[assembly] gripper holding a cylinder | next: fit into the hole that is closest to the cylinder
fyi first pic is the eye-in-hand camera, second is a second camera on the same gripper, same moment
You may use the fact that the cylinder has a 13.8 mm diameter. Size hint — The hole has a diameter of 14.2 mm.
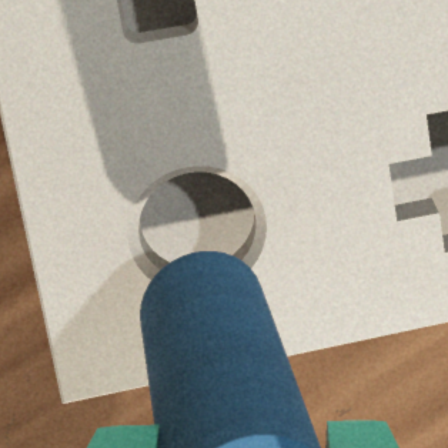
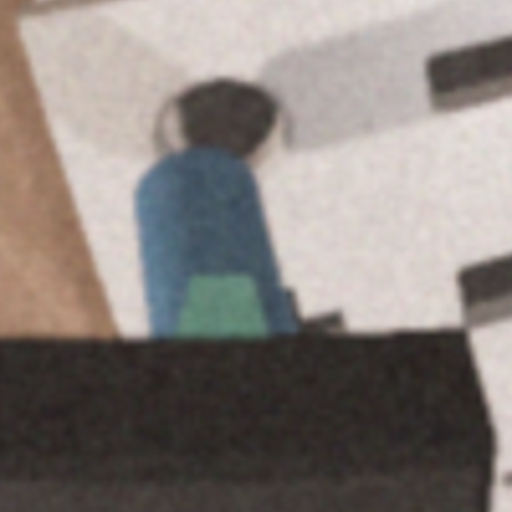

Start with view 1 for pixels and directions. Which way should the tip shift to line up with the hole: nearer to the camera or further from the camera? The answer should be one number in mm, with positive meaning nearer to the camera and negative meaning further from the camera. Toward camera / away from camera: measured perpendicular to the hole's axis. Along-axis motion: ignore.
4.1

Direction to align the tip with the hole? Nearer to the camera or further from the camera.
nearer

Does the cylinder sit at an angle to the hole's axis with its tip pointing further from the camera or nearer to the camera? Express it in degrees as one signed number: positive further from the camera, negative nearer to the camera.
1

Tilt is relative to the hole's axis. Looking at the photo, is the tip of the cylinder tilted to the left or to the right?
To the left.

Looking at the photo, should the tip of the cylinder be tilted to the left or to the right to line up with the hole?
To the right.
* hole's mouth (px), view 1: [197, 231]
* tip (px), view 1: [202, 309]
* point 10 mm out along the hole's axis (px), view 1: [198, 268]
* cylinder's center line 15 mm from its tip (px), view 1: [219, 377]
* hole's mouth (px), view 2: [223, 135]
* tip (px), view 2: [196, 198]
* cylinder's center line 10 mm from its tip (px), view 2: [208, 260]
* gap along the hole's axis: 11.6 mm
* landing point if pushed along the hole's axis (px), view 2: [188, 142]
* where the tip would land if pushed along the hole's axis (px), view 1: [201, 262]
